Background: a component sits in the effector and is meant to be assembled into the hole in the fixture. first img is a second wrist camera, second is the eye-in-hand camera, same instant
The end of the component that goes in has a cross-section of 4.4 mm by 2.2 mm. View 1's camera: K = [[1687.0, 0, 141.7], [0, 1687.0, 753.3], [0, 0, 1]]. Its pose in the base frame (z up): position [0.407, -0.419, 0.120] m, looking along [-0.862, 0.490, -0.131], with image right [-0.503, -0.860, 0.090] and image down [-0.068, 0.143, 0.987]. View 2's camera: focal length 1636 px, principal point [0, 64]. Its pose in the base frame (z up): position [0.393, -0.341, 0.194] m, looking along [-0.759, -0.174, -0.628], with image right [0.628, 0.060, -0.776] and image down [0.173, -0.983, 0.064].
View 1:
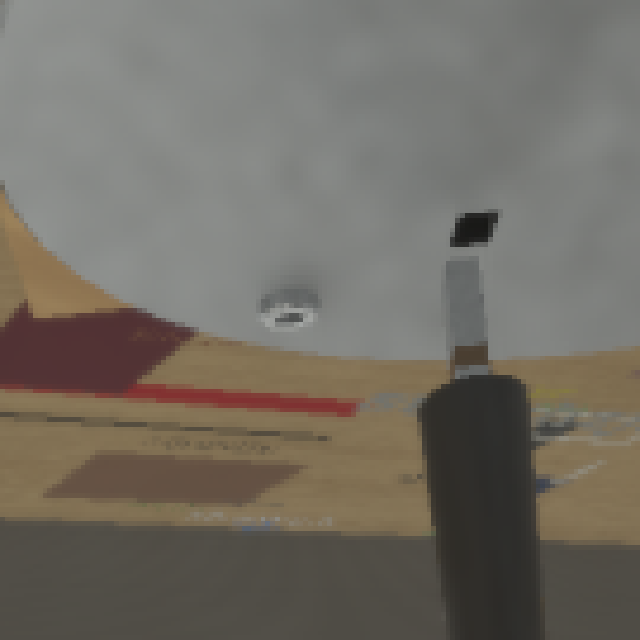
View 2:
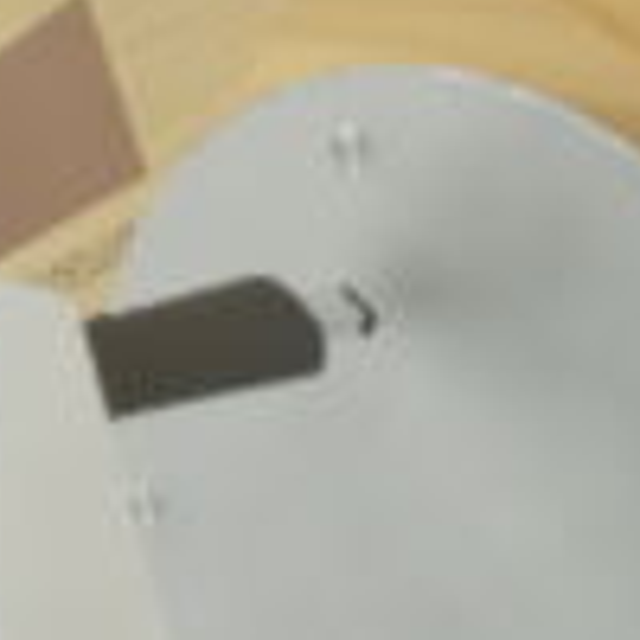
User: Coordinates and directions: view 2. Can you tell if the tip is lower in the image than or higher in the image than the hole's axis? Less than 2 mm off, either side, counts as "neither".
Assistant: neither

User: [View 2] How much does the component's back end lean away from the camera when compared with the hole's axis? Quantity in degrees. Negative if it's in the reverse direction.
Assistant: -1

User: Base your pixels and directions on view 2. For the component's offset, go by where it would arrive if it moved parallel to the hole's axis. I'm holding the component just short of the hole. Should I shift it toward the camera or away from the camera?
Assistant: I should shift it away from the camera.

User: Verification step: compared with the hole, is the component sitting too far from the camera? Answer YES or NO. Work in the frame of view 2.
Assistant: NO

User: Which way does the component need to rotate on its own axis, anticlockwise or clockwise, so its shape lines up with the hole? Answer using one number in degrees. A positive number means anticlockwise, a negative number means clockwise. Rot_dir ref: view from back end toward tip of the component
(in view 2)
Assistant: -2
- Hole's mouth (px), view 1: [474, 229]
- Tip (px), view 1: [459, 271]
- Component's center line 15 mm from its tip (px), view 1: [481, 490]
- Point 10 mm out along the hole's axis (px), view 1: [491, 373]
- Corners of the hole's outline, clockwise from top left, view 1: [457, 215], [500, 210], [489, 243], [448, 247]
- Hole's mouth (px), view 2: [355, 310]
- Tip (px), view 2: [345, 309]
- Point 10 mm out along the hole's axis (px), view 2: [284, 328]
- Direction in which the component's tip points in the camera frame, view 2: [0.76, -0.06, 0.65]
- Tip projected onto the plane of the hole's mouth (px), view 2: [366, 304]
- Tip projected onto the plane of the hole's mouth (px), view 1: [453, 228]

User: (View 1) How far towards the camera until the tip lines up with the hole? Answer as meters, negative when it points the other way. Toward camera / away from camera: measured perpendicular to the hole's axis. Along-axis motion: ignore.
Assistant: -0.0008
